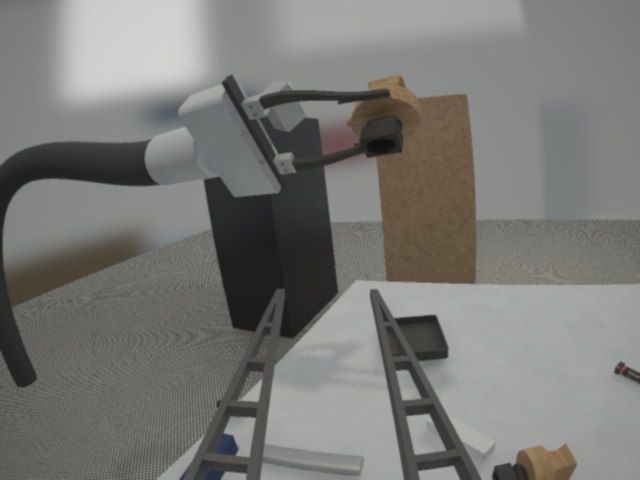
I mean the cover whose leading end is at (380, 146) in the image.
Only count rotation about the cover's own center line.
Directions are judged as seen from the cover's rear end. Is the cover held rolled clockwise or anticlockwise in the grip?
Clockwise
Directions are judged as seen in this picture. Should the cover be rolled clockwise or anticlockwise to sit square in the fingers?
Clockwise
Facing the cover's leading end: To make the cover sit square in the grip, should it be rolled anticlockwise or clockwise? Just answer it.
Clockwise
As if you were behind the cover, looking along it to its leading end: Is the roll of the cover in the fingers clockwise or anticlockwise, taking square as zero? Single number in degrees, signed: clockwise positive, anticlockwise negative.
6
